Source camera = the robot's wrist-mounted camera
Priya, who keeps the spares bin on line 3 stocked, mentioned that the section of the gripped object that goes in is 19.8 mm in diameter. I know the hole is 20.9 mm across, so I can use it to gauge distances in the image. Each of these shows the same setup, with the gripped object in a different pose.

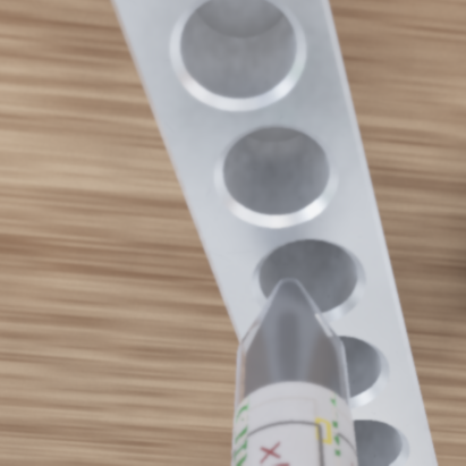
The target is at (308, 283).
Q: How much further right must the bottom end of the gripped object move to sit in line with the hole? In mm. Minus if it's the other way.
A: +4.1

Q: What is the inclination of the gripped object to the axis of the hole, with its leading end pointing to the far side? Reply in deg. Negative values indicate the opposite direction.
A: 0

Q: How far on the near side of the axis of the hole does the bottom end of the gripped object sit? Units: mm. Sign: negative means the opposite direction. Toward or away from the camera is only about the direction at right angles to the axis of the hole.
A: +1.4

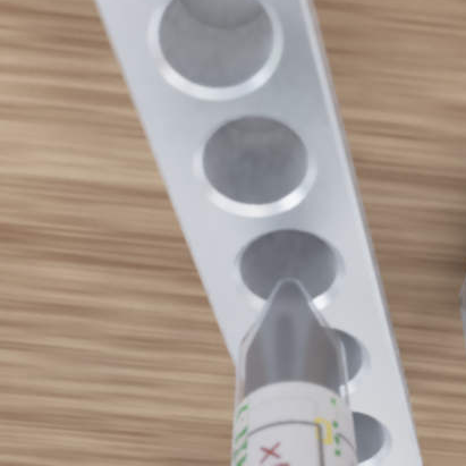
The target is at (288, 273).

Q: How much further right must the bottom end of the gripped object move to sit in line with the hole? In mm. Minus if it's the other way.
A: 0.0

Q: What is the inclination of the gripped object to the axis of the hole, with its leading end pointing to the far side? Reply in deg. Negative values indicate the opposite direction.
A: 0

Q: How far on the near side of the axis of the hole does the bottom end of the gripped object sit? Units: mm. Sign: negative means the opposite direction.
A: 0.0

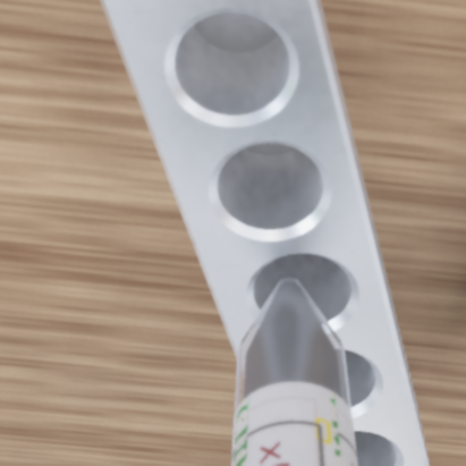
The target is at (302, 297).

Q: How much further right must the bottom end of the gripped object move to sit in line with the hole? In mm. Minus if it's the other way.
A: +2.7

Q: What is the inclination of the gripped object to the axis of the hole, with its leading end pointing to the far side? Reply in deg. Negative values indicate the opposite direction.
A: 0

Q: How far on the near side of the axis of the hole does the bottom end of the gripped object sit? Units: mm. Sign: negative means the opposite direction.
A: +5.0

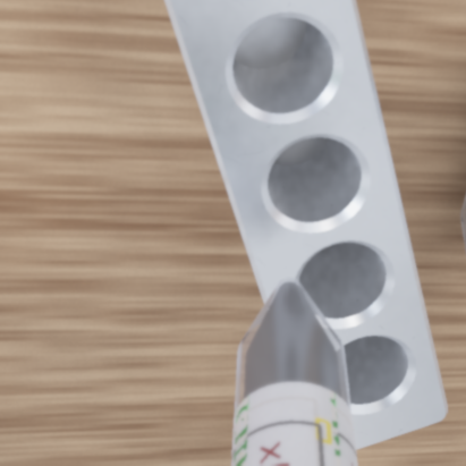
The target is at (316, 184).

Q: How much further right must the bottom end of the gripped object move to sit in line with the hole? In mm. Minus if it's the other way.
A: +12.8

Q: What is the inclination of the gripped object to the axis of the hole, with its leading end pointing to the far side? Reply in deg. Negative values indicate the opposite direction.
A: -3

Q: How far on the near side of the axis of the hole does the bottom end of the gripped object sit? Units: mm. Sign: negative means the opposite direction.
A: -12.9

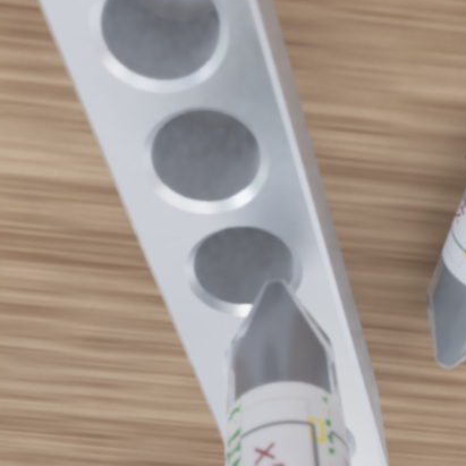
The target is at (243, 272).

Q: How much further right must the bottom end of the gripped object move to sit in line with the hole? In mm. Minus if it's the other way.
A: -6.6

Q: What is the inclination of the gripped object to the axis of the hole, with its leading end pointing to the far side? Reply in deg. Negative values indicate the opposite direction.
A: 0

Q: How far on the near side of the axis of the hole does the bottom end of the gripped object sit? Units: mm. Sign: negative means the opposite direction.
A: -3.5

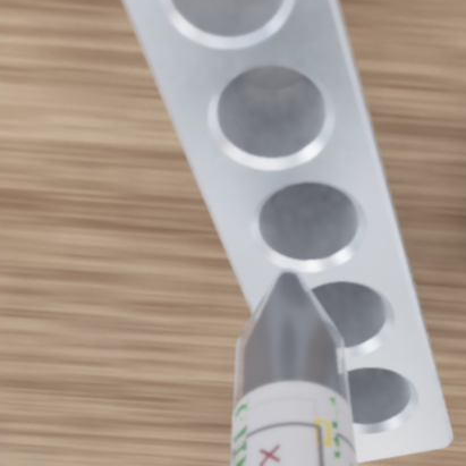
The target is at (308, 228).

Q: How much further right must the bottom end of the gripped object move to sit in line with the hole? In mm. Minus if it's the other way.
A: +4.8

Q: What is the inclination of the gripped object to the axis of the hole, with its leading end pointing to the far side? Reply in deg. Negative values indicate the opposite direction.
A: -2

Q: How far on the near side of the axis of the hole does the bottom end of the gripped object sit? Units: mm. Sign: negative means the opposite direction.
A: -7.4
